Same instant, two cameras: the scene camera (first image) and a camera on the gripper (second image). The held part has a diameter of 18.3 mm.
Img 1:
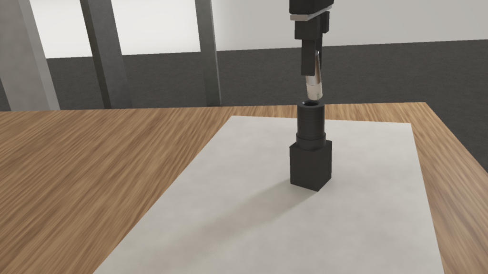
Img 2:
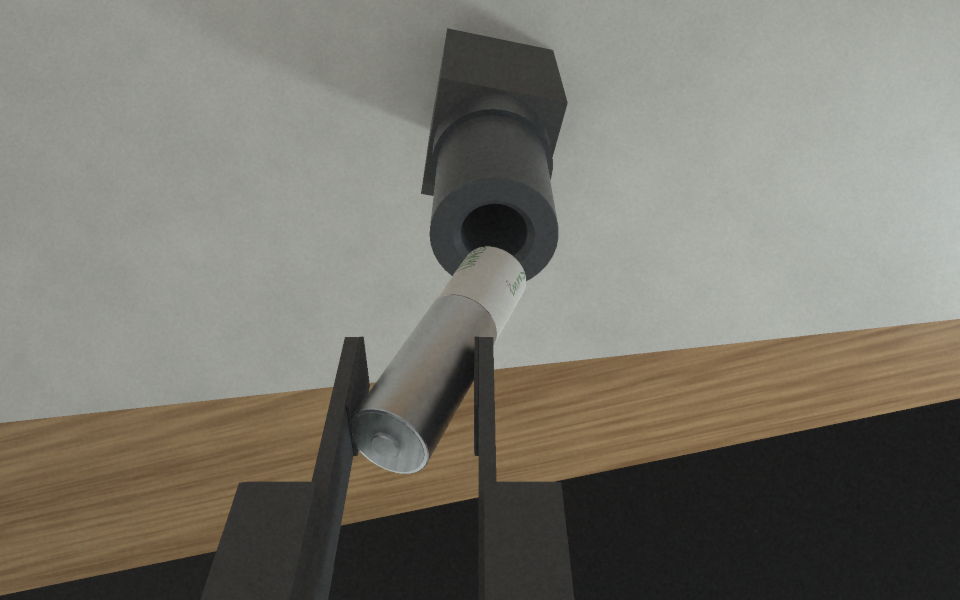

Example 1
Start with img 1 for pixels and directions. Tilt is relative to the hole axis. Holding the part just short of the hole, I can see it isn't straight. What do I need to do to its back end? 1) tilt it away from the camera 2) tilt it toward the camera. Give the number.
1
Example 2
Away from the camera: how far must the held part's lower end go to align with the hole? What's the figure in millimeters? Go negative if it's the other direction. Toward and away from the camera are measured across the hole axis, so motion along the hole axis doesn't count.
+1.5
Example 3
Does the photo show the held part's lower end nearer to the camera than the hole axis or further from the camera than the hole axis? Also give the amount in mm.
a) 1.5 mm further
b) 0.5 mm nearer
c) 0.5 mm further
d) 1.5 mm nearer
d
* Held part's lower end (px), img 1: [315, 95]
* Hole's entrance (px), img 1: [310, 103]
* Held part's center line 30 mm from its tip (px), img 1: [313, 76]
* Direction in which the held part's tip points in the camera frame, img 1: [0.20, 0.71, 0.67]
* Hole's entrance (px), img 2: [494, 236]
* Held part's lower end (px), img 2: [494, 275]
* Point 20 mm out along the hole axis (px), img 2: [495, 276]
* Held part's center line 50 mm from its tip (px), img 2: [417, 395]
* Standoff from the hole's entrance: 10.5 mm
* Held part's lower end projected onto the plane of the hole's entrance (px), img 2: [494, 254]
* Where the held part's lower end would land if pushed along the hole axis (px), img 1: [315, 103]
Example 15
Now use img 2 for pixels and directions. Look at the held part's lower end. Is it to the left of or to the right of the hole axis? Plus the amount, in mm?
Left, 0.2 mm
